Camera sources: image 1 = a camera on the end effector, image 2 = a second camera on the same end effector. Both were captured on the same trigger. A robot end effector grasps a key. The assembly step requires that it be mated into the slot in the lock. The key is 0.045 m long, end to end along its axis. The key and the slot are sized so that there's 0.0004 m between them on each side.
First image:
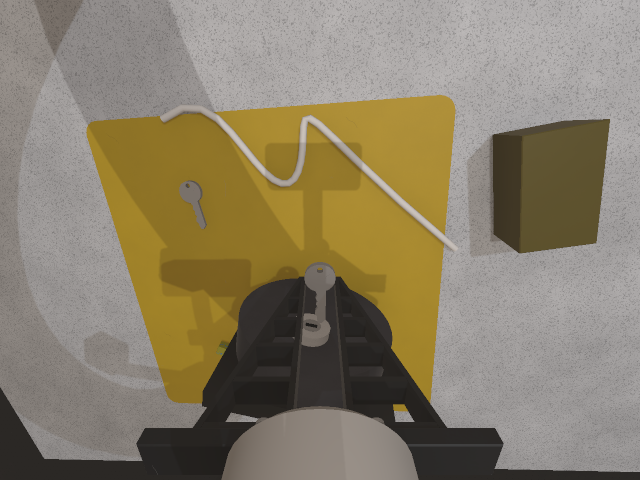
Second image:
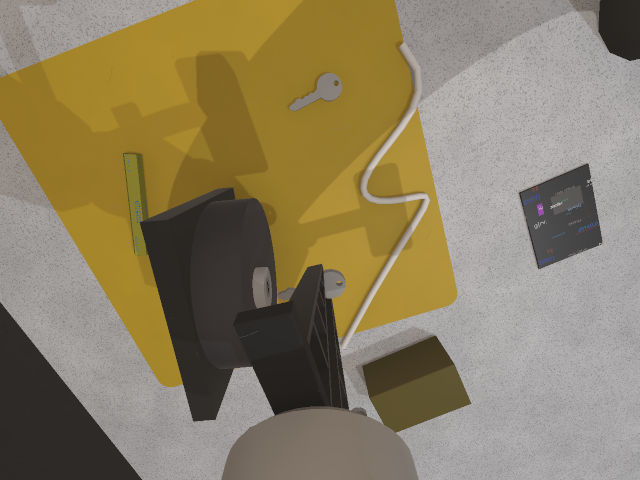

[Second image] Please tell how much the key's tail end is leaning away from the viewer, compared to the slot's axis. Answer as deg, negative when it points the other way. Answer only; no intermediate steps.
-7
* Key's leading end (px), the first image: (319, 321)
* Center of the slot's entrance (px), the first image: (311, 325)
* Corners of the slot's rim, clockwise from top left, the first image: (305, 322), (317, 324), (317, 328), (305, 325)
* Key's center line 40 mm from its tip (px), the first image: (319, 269)
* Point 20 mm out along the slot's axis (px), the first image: (316, 301)
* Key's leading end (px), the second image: (278, 295)
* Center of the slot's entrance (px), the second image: (268, 287)
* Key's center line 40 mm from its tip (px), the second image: (338, 282)
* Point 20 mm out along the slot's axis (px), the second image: (298, 284)
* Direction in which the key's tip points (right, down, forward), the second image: [-0.97, 0.23, 0.10]
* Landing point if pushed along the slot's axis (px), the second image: (268, 296)
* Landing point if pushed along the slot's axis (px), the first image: (318, 329)
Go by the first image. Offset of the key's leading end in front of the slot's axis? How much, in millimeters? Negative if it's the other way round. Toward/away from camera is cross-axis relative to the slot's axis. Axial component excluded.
2.8
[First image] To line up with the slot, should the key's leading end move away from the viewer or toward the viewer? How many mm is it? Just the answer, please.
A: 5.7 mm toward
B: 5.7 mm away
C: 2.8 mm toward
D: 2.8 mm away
D
